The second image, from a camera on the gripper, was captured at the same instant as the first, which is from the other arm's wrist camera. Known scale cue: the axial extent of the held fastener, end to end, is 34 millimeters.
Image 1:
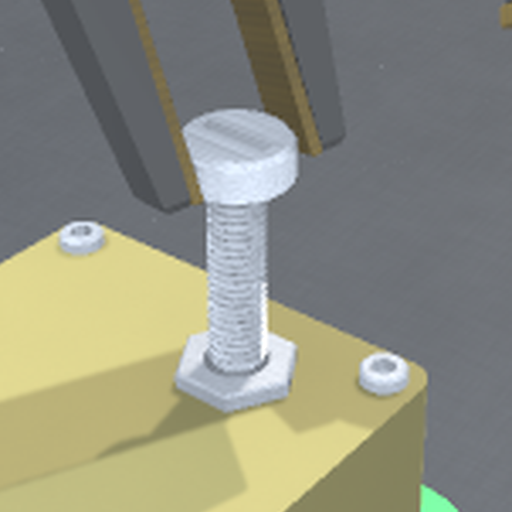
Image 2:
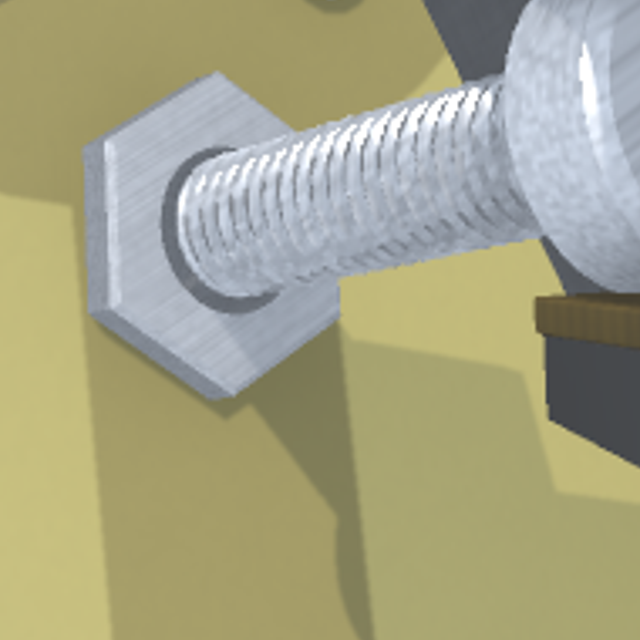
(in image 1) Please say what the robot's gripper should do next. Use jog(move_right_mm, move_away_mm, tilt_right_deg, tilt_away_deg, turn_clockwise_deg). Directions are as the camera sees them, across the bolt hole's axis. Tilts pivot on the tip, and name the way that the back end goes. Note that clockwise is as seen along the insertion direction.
jog(0.0, -0.2, -1, 2, 0)
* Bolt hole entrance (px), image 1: (236, 357)
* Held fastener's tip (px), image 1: (237, 354)
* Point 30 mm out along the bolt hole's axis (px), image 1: (231, 164)
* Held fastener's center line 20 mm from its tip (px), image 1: (236, 231)
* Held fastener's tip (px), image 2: (230, 227)
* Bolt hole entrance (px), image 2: (230, 230)
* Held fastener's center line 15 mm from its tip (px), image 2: (418, 180)
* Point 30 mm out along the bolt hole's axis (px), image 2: (630, 131)
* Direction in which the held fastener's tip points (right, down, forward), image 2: [-0.62, 0.22, 0.76]
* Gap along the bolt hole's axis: 0.0003 m
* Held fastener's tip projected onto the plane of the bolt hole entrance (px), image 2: (227, 227)
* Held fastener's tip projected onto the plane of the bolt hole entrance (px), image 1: (237, 356)
